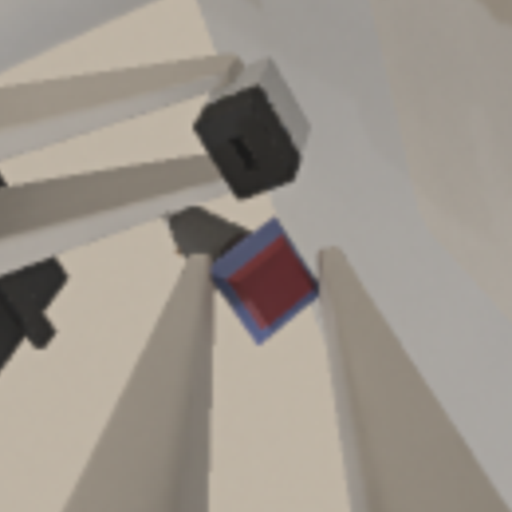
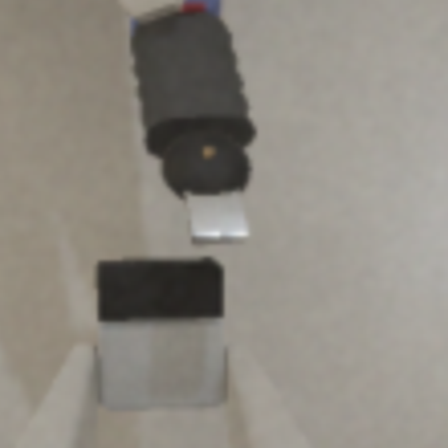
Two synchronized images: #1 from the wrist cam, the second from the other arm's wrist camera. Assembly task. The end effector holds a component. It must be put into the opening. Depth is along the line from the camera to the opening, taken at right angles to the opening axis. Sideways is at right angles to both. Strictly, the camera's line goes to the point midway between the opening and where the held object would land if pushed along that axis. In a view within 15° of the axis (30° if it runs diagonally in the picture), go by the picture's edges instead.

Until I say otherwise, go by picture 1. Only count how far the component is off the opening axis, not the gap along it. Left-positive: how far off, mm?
8 mm
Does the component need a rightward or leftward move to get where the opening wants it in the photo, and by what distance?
Rightward, 8 mm
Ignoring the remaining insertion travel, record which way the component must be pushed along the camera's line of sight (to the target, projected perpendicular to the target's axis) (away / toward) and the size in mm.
Toward, 22 mm
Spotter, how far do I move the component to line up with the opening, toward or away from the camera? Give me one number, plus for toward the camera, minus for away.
+22 mm
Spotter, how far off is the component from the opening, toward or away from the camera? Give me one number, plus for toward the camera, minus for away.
-22 mm
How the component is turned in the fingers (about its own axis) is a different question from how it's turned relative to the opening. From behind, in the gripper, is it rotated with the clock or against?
against
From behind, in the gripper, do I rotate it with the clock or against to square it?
with
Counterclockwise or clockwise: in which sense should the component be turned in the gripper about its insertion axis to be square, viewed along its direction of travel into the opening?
Clockwise
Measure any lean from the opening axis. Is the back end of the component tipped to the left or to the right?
right
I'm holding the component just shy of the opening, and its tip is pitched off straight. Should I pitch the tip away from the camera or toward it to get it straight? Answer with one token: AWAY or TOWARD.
TOWARD
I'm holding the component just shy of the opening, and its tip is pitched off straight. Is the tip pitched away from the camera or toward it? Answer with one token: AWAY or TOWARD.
AWAY
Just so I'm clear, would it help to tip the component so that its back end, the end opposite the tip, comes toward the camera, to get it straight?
No
